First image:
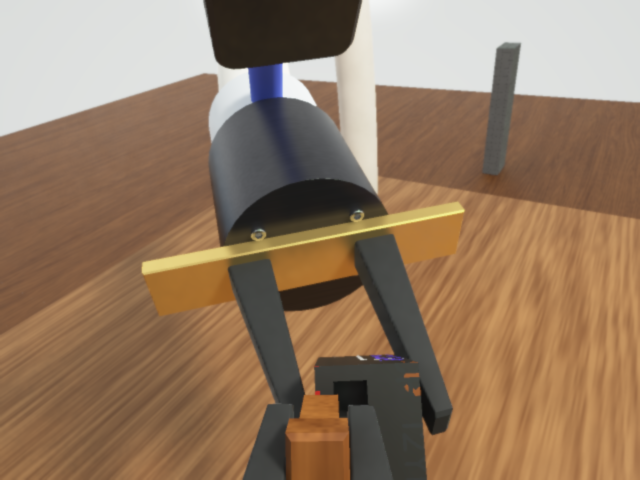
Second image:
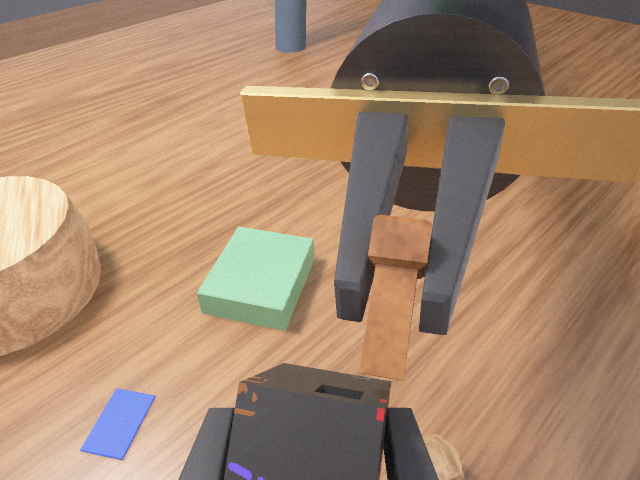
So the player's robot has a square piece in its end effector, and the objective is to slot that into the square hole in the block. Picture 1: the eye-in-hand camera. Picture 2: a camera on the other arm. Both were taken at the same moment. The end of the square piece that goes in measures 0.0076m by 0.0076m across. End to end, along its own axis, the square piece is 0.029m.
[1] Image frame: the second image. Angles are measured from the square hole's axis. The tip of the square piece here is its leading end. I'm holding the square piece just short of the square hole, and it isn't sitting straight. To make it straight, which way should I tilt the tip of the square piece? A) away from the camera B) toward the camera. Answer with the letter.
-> A
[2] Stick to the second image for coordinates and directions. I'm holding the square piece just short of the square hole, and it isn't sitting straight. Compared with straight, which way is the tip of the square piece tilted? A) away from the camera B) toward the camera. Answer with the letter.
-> B
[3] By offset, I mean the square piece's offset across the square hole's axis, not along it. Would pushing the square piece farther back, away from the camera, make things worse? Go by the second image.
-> Yes
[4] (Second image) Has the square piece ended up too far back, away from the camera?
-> Yes
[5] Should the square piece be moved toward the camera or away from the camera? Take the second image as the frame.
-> toward the camera
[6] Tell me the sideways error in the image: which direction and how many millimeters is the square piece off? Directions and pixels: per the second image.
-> Right, 7.0 mm
